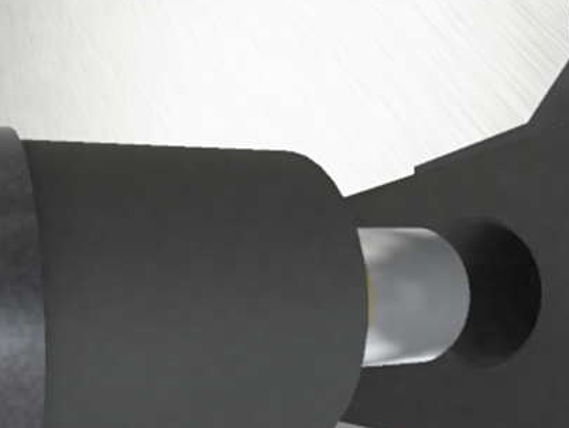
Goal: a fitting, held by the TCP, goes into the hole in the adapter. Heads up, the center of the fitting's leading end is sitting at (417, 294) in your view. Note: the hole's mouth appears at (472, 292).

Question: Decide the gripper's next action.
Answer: It's lined up and straight, so guide it straight in.
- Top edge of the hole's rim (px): (469, 222)
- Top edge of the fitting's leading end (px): (415, 231)
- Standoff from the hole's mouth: 8.8 mm
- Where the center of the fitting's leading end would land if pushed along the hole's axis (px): (472, 292)
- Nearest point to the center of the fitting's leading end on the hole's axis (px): (417, 294)
